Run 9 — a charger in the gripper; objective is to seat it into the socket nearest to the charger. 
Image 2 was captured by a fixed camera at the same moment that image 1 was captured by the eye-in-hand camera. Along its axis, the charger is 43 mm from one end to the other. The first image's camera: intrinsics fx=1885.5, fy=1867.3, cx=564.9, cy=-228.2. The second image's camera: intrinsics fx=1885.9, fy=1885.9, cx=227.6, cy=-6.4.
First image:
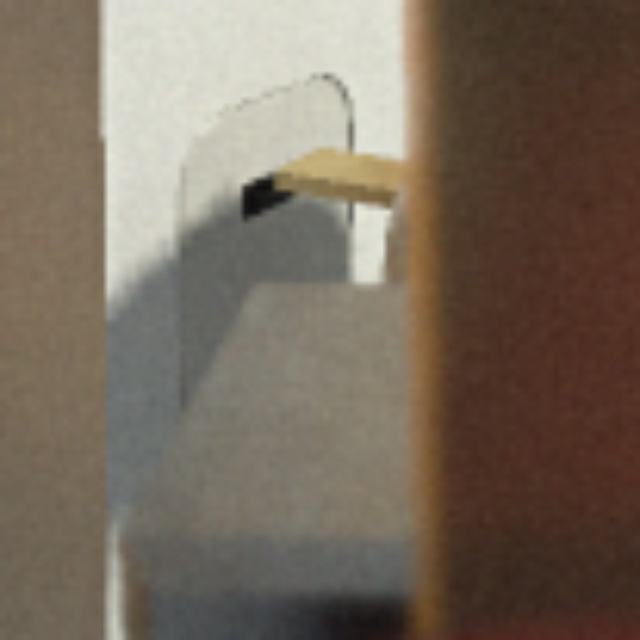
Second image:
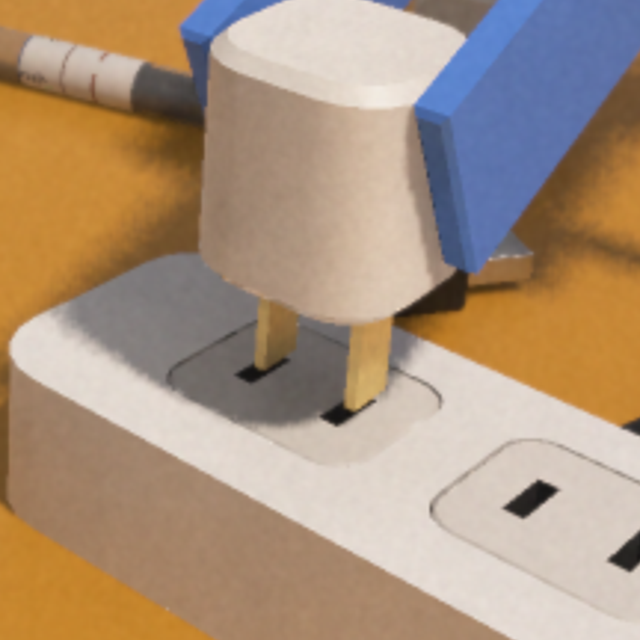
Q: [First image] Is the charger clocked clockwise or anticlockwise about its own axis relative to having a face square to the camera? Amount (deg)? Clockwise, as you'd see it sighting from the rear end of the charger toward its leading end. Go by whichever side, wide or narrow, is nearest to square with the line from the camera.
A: 25° anticlockwise

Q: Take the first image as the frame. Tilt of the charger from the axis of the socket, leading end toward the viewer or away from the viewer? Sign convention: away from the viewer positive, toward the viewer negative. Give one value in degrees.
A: 0

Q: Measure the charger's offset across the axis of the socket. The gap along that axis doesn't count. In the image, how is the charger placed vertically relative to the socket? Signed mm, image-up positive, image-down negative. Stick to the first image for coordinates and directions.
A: +2.2 mm

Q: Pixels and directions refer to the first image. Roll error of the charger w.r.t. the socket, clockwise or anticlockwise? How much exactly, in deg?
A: 3° anticlockwise
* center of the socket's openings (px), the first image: [271, 268]
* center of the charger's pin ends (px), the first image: [297, 244]
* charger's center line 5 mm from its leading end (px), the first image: [351, 254]
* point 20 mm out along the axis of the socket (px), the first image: [492, 313]
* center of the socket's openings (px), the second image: [304, 388]
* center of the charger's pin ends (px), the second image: [319, 379]
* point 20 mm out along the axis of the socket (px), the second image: [316, 236]
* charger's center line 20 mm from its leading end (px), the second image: [331, 226]
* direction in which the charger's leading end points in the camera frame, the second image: [-0.05, 0.93, 0.35]
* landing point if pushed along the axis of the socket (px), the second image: [317, 396]
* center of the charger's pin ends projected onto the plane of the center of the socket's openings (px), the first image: [273, 240]
